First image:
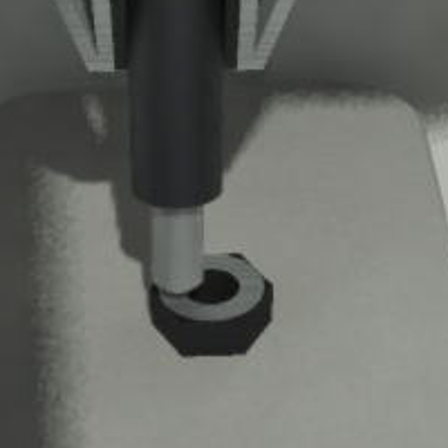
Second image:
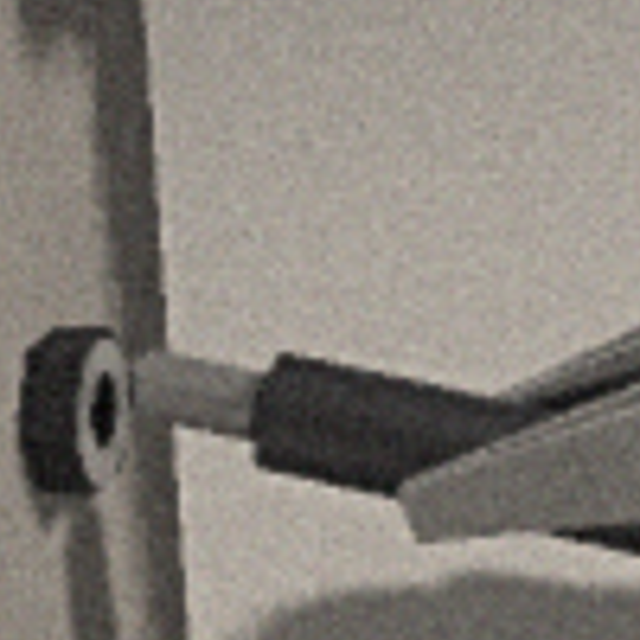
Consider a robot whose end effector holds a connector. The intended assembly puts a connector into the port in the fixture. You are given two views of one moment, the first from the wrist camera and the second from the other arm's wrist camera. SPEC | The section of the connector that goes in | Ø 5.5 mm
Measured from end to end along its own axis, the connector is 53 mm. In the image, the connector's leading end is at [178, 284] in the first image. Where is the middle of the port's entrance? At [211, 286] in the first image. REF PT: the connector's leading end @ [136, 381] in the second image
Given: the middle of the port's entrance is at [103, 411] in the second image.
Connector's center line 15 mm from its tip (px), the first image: [176, 151]
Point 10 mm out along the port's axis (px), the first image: [209, 210]
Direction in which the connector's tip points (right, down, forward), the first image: [0.01, 0.84, 0.55]
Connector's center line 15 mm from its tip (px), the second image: [321, 421]
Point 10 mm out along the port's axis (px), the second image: [228, 417]
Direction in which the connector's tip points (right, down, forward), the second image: [-0.95, -0.23, 0.19]
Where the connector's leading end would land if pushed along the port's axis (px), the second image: [117, 380]
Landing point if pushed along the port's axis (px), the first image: [178, 295]
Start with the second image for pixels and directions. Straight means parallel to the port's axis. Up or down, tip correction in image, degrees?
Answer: Down 9°
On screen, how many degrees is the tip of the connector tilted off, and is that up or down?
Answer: 9°, up
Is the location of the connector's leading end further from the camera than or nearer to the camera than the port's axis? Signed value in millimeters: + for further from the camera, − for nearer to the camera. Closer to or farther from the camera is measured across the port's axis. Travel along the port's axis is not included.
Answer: 2.8
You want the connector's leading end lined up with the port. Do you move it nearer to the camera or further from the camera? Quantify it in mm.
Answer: 2.8 mm nearer
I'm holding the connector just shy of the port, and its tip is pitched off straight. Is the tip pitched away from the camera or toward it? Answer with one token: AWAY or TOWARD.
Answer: TOWARD
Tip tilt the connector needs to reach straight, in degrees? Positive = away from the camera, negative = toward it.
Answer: +2°
